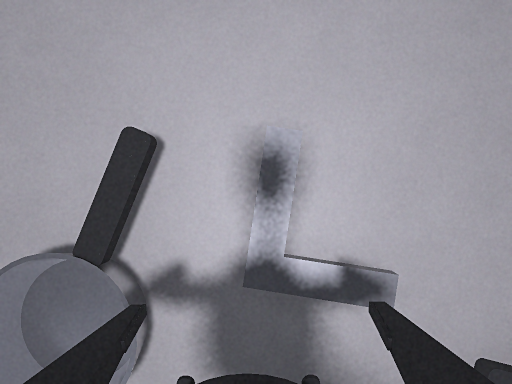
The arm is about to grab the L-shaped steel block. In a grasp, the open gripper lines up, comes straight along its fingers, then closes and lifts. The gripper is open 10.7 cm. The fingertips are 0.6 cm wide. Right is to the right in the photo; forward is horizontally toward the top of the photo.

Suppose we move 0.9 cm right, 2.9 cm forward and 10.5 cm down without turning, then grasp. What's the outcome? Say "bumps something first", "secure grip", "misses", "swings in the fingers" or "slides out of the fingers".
secure grip
